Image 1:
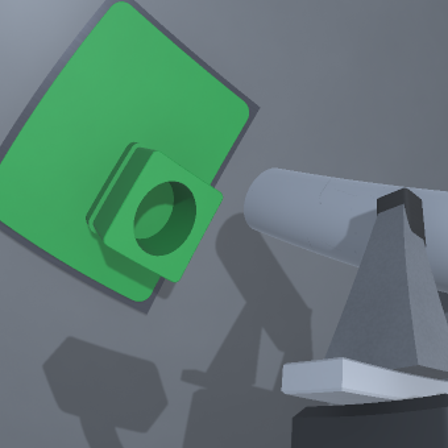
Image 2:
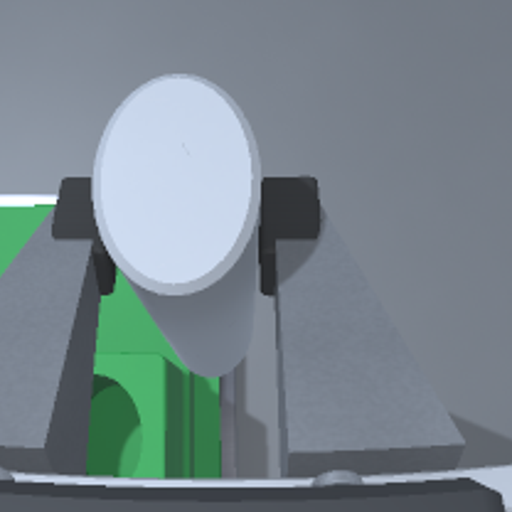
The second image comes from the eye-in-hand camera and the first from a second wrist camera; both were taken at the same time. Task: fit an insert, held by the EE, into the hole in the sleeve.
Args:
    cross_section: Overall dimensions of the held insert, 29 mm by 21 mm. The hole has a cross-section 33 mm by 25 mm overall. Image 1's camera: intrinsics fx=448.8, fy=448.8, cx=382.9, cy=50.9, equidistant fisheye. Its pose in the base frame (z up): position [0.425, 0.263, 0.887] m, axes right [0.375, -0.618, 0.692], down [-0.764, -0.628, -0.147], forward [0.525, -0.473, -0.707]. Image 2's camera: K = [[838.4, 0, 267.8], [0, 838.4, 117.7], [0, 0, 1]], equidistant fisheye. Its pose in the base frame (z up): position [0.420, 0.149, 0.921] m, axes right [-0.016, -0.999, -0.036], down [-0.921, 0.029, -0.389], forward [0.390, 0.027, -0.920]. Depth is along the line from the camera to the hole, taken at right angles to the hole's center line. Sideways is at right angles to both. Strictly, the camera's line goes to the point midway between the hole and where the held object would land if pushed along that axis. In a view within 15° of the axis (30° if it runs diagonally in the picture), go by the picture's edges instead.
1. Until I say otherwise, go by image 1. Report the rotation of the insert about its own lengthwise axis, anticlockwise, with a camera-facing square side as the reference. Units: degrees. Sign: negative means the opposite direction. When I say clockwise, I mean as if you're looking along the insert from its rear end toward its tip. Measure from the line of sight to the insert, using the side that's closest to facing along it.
-15
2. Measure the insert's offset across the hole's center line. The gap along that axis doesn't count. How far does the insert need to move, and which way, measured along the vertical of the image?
23.7 mm toward the bottom
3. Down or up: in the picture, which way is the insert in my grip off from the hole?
up
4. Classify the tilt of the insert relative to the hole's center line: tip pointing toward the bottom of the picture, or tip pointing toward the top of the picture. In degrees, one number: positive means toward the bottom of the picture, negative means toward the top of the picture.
-1
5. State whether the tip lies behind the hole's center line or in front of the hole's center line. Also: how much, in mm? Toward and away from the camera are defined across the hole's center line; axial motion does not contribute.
Behind, 35.6 mm
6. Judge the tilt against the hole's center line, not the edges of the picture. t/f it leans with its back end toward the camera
false
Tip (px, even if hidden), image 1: [266, 198]
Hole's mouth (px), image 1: [165, 218]
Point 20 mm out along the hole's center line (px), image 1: [180, 228]
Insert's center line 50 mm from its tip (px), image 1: [344, 219]
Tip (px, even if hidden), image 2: [211, 320]
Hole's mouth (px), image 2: [94, 437]
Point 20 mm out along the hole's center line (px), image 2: [74, 434]
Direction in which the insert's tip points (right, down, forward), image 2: [-0.03, 0.39, 0.92]
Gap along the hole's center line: 10.2 mm
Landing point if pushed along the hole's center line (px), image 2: [215, 326]
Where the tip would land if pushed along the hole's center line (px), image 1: [255, 196]
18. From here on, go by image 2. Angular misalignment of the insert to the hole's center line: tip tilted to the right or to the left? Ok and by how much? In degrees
Left, 4 deg
